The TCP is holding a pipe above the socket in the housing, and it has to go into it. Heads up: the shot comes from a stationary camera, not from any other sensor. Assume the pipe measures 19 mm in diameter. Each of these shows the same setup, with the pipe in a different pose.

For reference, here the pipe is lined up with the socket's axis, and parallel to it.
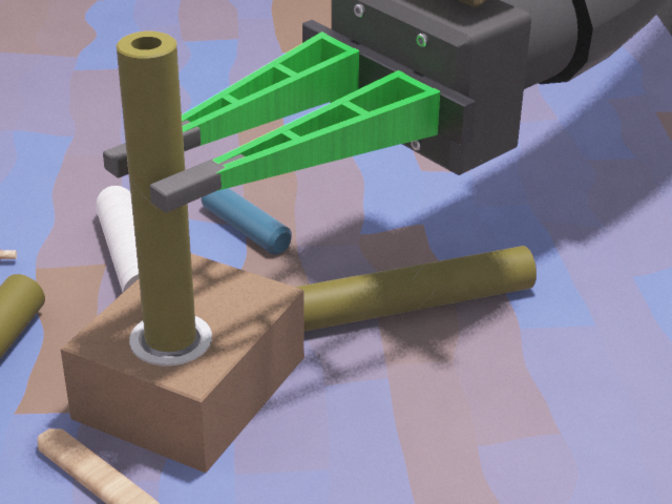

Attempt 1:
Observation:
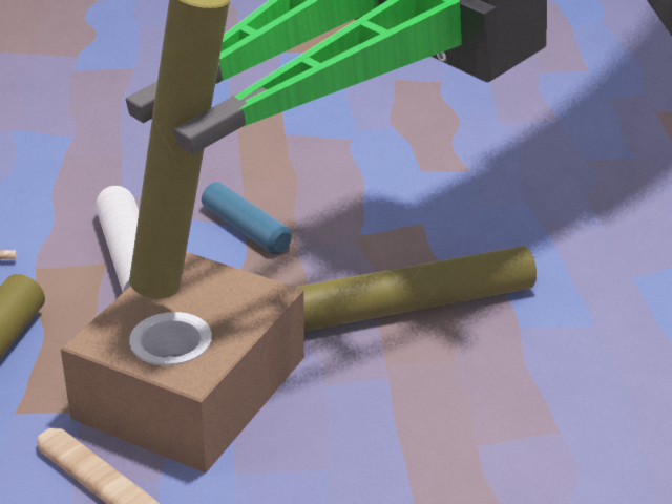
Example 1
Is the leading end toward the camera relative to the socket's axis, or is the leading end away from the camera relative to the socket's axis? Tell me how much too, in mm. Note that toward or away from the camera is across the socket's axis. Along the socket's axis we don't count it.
Away, 14.1 mm

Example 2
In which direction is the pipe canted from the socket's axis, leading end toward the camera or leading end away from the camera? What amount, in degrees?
Away, 3 degrees

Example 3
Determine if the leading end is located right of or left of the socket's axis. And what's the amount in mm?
Left, 4.1 mm

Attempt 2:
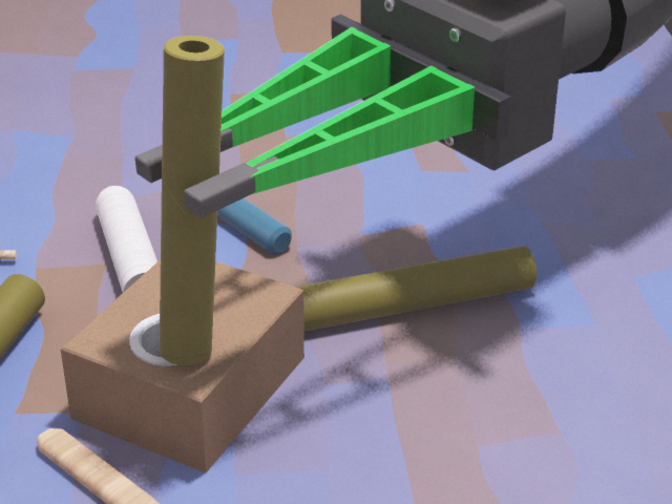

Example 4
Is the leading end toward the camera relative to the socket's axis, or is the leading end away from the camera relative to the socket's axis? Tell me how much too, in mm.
Toward, 9.9 mm

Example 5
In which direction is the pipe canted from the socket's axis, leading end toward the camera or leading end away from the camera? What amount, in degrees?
Toward, 2 degrees

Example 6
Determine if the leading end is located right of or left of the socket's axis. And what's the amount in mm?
Right, 5.0 mm

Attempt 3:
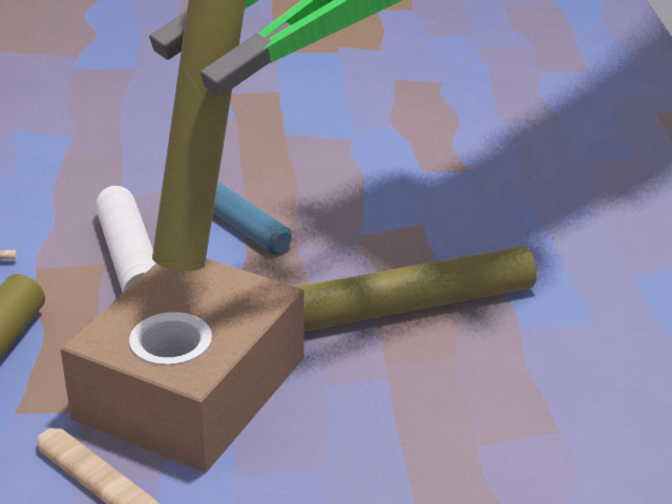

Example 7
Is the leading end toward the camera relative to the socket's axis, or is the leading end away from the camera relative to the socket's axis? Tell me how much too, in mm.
Away, 3.6 mm

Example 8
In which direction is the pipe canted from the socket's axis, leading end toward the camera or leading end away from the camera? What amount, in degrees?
Toward, 16 degrees

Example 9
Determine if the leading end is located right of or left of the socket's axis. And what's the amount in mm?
Right, 5.0 mm

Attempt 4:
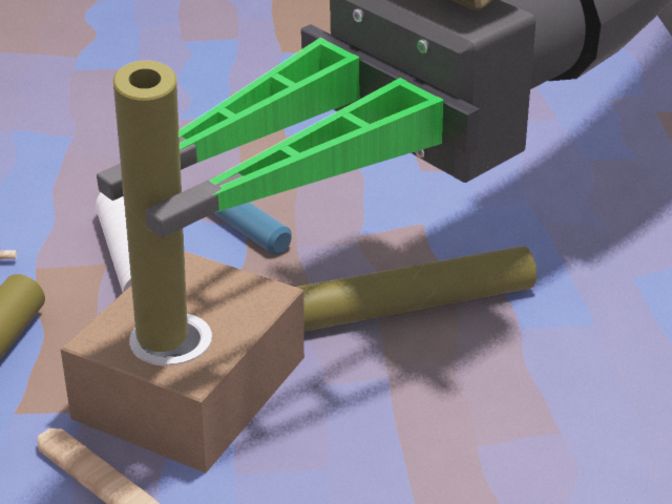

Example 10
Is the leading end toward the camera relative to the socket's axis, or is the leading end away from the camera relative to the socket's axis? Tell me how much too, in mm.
Away, 0.6 mm

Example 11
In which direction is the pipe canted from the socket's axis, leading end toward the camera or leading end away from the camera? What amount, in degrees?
Away, 11 degrees

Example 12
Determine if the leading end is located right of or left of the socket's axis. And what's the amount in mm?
Left, 3.1 mm

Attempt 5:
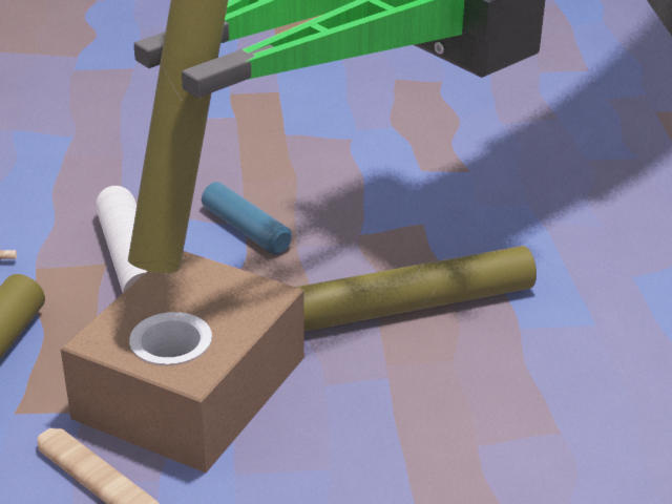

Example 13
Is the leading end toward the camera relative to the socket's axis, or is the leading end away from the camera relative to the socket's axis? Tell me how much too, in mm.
Away, 5.5 mm

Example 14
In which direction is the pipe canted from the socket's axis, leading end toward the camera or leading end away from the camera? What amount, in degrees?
Toward, 16 degrees

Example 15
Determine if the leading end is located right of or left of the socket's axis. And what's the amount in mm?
Left, 3.7 mm

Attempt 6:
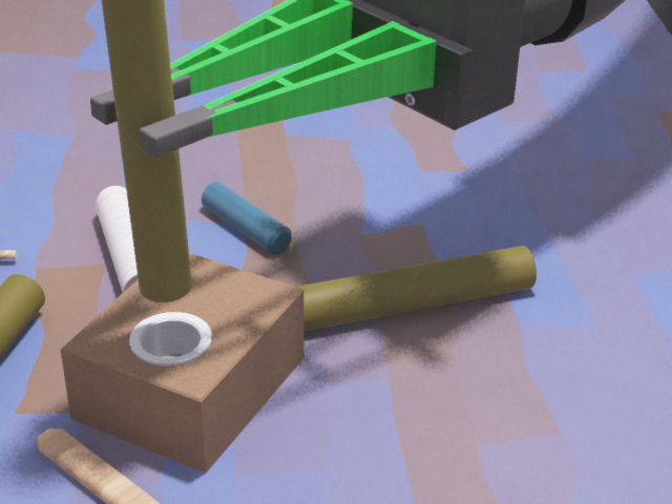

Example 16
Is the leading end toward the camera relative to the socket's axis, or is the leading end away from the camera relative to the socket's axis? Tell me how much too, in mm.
Away, 1.8 mm

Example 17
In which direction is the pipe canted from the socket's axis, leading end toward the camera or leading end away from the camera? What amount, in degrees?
Away, 2 degrees

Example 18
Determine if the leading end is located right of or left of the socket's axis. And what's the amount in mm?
Left, 0.3 mm

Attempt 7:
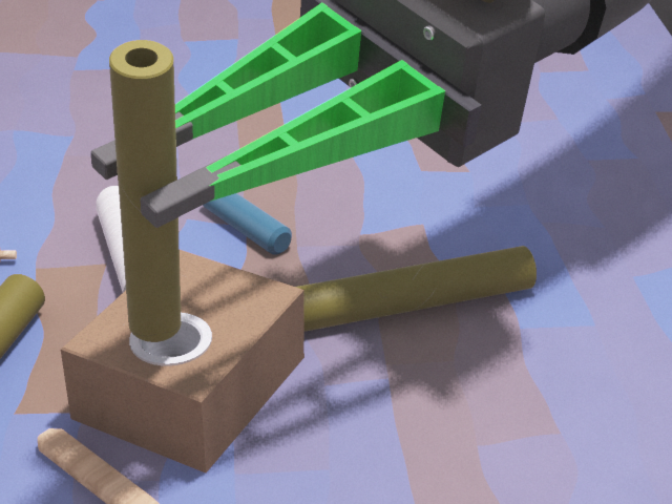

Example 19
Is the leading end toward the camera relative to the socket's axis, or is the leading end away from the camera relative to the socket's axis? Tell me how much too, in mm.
Toward, 2.7 mm

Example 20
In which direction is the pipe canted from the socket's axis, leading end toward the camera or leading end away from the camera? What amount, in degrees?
Away, 11 degrees

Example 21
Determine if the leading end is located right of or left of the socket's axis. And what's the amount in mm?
Left, 5.2 mm
